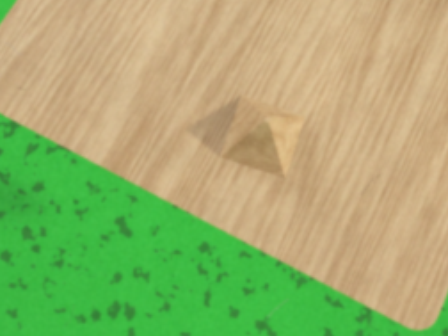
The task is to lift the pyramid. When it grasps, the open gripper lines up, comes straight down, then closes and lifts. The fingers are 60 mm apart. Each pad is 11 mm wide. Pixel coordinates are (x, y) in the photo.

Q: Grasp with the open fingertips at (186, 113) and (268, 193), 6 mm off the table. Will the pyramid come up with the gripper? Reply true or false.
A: false
